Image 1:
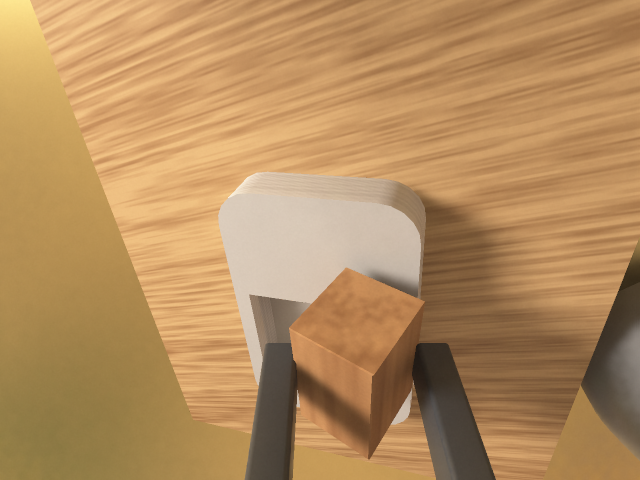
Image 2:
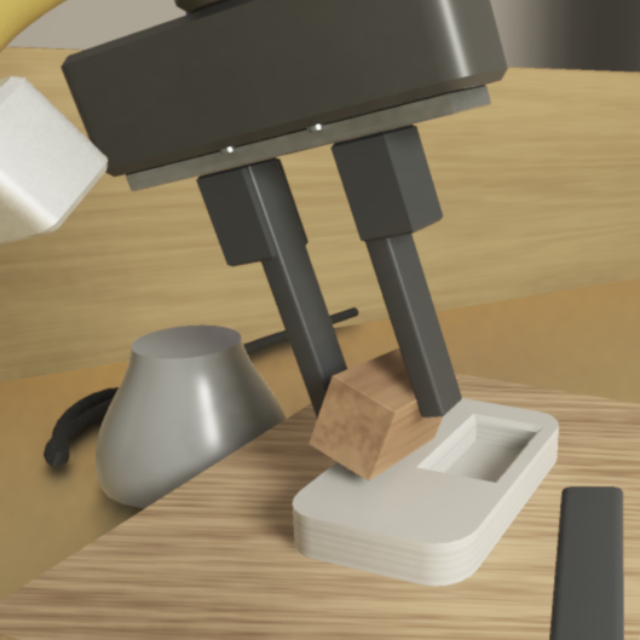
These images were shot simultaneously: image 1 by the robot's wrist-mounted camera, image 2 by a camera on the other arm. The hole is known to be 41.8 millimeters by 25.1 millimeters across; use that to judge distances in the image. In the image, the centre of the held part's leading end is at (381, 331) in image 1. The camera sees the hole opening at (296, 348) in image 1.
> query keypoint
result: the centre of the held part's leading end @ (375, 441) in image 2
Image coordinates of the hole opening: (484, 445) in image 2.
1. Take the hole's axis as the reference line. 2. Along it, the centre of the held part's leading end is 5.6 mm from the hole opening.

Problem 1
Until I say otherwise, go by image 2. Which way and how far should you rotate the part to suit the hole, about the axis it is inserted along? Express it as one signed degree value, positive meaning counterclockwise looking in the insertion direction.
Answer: +4°
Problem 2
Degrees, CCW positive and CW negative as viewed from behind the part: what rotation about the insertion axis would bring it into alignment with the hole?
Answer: 4°
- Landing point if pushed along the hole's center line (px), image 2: (375, 456)
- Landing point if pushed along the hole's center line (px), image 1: (384, 318)
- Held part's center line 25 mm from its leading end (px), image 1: (334, 394)
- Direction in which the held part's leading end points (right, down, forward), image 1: [0.58, -0.54, 0.61]
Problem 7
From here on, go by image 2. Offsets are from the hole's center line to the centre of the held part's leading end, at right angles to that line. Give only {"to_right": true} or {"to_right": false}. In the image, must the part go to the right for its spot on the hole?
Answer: {"to_right": true}
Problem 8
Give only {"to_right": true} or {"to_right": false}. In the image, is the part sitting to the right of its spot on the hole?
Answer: {"to_right": false}
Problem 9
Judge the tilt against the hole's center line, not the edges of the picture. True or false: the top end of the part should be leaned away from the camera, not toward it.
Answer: True
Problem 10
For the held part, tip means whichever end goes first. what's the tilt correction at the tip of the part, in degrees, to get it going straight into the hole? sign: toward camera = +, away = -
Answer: +6°
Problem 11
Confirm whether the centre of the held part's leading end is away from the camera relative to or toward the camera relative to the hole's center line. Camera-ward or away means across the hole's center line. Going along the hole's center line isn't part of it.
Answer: Toward
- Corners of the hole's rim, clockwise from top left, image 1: (255, 299), (326, 310), (334, 392), (271, 380)
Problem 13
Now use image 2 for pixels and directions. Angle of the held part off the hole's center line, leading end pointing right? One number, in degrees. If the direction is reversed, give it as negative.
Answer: -19
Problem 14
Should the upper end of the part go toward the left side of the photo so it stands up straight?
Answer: Yes
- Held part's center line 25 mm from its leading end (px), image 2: (398, 380)
